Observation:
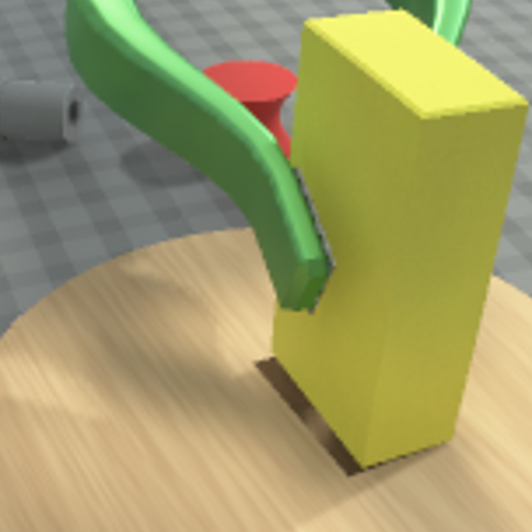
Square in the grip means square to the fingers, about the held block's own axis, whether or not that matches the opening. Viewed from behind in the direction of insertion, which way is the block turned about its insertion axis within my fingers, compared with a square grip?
Anticlockwise
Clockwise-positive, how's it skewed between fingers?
-7°
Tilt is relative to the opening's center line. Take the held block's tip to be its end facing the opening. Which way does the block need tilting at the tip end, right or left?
Right
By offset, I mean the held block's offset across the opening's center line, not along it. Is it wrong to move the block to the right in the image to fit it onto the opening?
Yes
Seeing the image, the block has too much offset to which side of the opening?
The right
